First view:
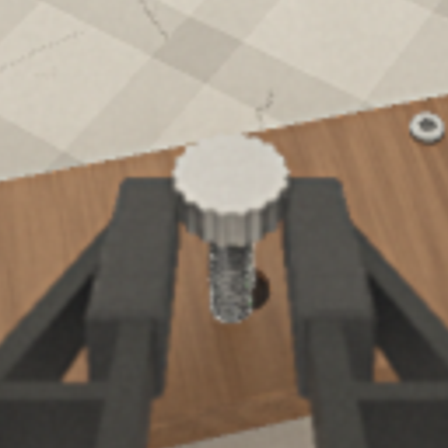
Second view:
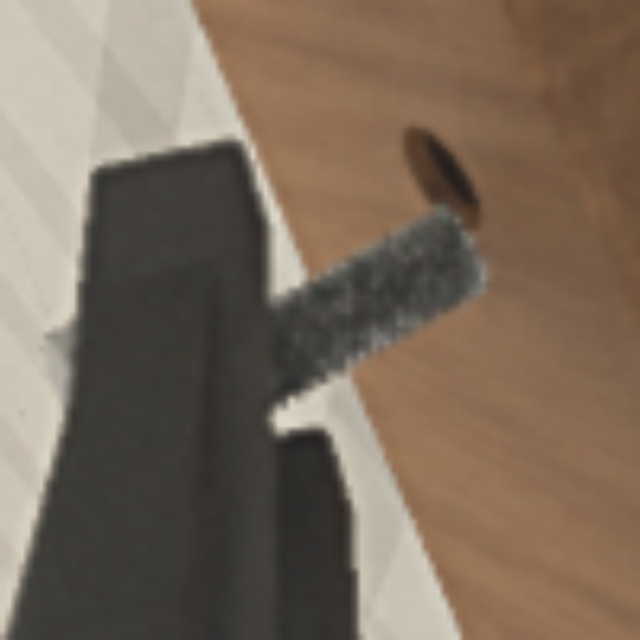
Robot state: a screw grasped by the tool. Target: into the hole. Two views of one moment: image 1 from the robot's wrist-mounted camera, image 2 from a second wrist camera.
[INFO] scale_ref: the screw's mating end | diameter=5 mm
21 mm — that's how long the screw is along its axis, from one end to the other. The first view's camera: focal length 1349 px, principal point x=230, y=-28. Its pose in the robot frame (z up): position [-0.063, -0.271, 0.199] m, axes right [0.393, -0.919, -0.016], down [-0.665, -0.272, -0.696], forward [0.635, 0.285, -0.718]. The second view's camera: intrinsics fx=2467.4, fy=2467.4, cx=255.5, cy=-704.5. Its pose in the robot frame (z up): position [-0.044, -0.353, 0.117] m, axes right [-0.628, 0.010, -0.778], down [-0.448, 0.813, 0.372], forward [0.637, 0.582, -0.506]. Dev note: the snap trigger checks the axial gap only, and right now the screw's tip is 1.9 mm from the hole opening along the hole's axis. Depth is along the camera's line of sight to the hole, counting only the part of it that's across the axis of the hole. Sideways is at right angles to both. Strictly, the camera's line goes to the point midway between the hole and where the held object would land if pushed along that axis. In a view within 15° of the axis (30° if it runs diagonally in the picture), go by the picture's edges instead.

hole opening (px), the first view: x=243, y=289
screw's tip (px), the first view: x=231, y=307
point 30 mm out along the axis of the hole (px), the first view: x=241, y=132
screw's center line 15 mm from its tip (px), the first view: x=230, y=214
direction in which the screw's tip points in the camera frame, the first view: [0.00, 0.81, 0.58]
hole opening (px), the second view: x=441, y=179
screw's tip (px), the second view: x=463, y=248
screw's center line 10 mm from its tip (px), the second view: x=296, y=342
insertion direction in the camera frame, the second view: [0.78, -0.37, 0.51]
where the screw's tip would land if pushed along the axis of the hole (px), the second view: x=490, y=227
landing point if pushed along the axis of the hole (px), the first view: x=231, y=316
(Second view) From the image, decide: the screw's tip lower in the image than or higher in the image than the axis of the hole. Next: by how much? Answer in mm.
3 mm lower
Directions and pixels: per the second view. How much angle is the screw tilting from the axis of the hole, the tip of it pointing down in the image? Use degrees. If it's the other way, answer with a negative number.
7
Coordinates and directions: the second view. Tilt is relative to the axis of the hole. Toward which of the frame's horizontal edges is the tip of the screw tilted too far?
Toward the bottom edge
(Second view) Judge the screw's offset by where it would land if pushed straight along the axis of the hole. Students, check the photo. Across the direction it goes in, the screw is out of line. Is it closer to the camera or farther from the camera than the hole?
Closer
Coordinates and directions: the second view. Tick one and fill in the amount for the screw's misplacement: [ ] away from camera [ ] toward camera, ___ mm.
Toward camera, 2 mm
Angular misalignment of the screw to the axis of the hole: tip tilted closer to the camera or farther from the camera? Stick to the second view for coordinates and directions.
closer
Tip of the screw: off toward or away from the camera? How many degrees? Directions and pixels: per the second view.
Toward, 7°
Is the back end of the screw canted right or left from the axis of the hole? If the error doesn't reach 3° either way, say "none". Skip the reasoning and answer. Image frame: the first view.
none
